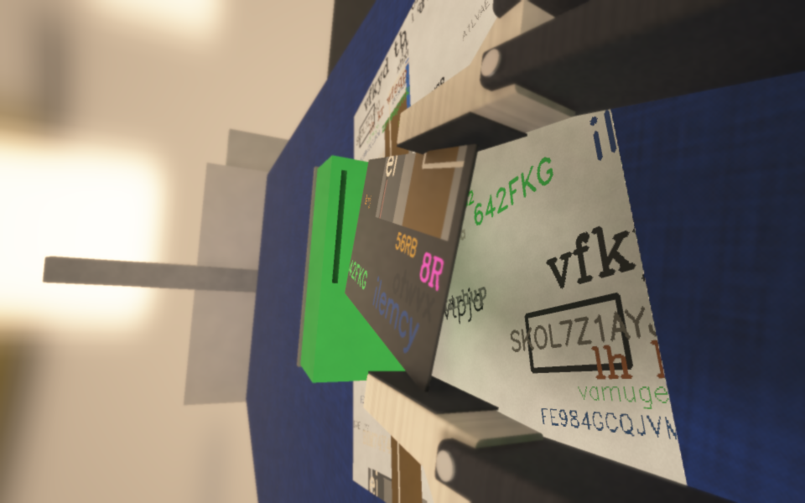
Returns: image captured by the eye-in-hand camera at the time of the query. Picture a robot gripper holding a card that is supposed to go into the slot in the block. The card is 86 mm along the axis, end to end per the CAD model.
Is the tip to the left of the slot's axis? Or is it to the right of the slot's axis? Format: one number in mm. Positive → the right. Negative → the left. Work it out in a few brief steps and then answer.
Tip at (357, 227), slot at (339, 226)
Gap along the axis ≈ 41.7 mm
Pushed straight in, it lands at (333, 232)
Its miss has a component of 6.6 px to the left
Scale that way ≈ 2.01 px/mm
Offset = 6.6 / 2.01 = 3.3 mm
=> -3.3

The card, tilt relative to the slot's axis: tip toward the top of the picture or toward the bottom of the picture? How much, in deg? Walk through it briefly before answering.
Tip at (357, 227)
50 mm back along its center line: (397, 246)
If it were straight, that would be at (406, 217)
The difference has a component of 29.5 px toward the bottom of the picture
At about 3.46 px/mm, that's 29.5 / 3.46 = 8.5 mm
Its rear end leans asin(8.5 / 50) = 10° that way, so its tip points toward the top of the picture
=> 10° up

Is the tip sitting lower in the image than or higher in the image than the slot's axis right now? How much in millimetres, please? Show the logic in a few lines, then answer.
Tip at (357, 227), slot at (339, 226)
Gap along the axis ≈ 41.7 mm
Pushed straight in, it lands at (333, 232)
Its miss has a component of 6.1 px toward the bottom of the picture
Scale that way ≈ 2.04 px/mm
Offset = 6.1 / 2.04 = 3.0 mm
=> 3.0 mm lower

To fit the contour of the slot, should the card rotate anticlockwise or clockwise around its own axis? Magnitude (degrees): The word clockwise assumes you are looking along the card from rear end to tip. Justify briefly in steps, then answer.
Across its tip, its midline runs from (346, 289) to (369, 163)
Matched to the slot, that would run from (349, 289) to (365, 162)
So it's rolled about 3° clockwise
=> 3° anticlockwise
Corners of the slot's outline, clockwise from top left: (341, 169), (347, 170), (337, 283), (331, 283)
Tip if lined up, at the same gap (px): (365, 220)
